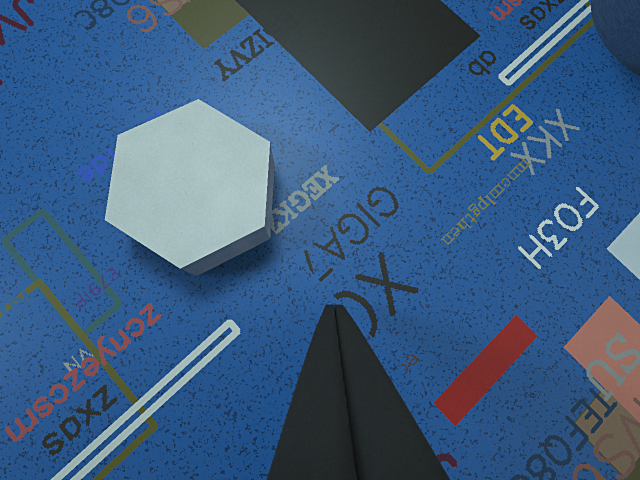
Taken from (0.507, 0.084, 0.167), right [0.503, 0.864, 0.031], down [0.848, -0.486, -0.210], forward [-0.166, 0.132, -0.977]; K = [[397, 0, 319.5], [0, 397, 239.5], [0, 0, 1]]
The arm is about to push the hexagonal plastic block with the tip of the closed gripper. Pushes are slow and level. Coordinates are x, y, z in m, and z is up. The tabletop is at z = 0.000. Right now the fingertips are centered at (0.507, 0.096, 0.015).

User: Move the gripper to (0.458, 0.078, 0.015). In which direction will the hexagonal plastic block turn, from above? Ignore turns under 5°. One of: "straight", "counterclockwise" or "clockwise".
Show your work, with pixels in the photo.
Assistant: The push goes from (334, 308) to (231, 223).
In the photo, it goes mostly left.
The center of mass is at (197, 189).
The push's line passes through the center of mass.
Pushing left, through the center of mass, slides it with almost no turn.
Answer: straight
